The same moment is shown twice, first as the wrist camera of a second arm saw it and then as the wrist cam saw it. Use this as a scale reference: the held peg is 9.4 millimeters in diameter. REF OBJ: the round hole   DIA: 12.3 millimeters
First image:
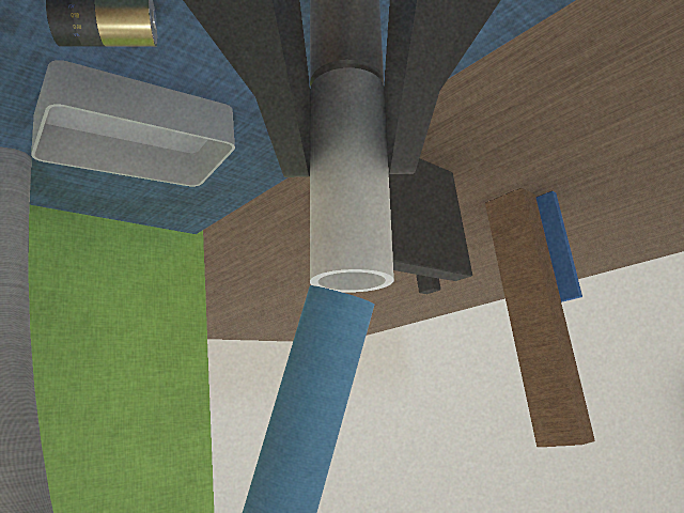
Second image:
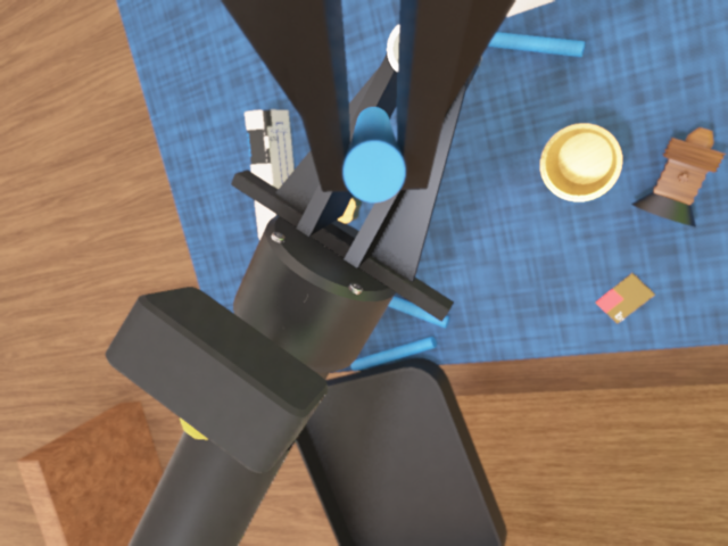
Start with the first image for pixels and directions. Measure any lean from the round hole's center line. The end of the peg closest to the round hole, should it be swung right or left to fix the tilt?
It should be swung left.
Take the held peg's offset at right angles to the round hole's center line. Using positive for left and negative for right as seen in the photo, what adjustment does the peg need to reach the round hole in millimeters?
-2 mm
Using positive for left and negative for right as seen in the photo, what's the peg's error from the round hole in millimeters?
+2 mm
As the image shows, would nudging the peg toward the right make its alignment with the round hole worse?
No
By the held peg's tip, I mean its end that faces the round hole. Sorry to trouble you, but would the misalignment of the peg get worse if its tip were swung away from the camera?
No
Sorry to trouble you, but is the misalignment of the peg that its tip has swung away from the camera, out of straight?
No
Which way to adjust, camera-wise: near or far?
Far.
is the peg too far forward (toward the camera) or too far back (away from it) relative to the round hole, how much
too far forward, 22 mm
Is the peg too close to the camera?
Yes.
